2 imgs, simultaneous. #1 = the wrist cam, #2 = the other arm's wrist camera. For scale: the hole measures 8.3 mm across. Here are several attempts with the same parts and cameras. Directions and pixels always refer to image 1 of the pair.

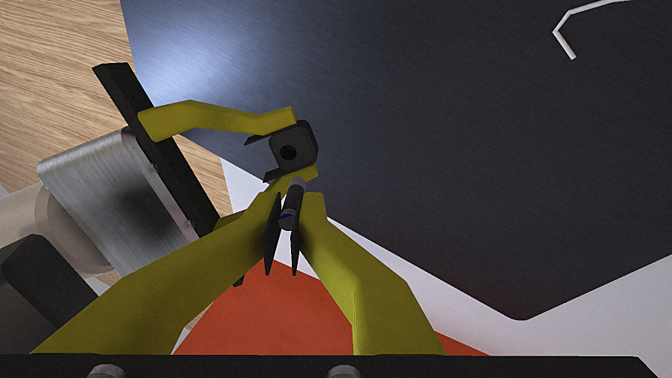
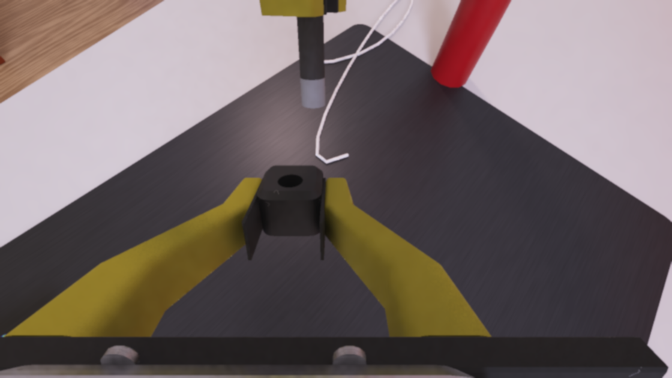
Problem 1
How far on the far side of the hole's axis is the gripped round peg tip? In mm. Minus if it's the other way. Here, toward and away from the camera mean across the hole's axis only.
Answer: 4

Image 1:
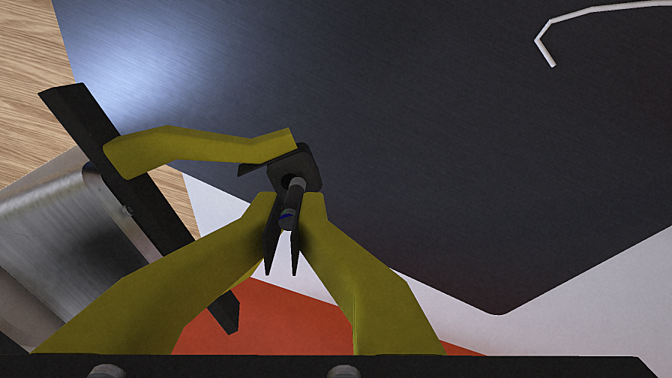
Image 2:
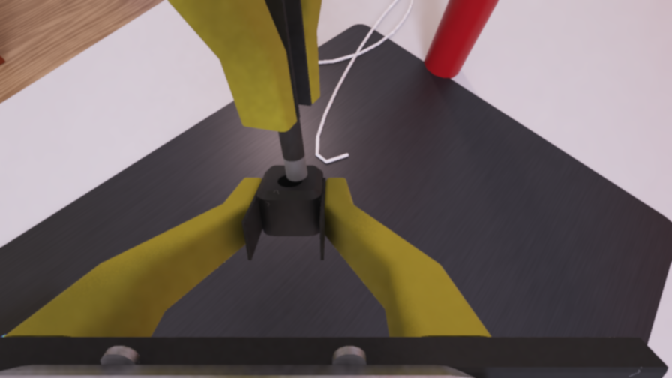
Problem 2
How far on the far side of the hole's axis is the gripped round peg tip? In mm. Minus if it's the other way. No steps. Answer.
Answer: 1
